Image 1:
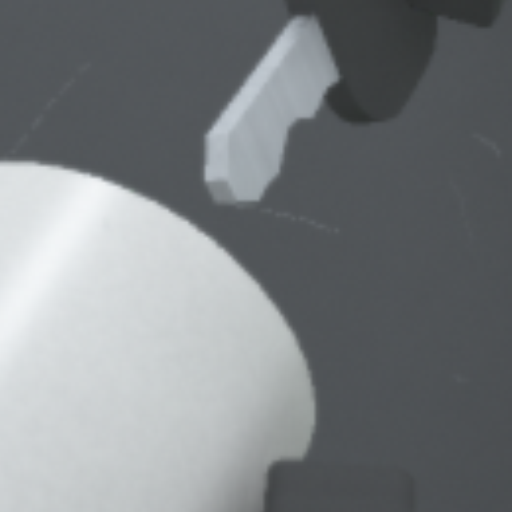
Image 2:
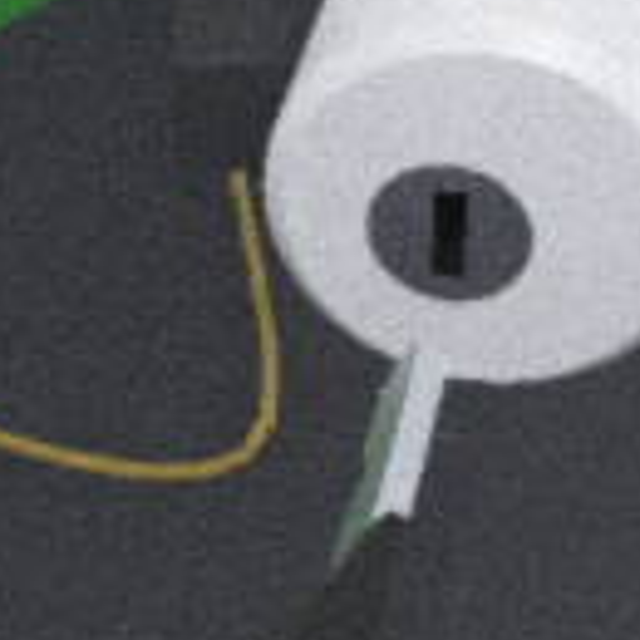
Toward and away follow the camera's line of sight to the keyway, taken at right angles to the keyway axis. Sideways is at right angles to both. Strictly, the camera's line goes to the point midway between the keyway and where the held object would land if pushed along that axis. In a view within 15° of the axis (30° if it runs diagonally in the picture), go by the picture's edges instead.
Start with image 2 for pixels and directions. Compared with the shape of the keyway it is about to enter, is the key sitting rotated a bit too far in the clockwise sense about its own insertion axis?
Yes
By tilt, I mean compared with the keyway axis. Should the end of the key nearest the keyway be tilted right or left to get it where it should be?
left
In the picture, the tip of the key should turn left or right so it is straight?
left
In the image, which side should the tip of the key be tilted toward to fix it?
Left
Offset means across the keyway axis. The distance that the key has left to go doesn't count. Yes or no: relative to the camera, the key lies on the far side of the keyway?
No
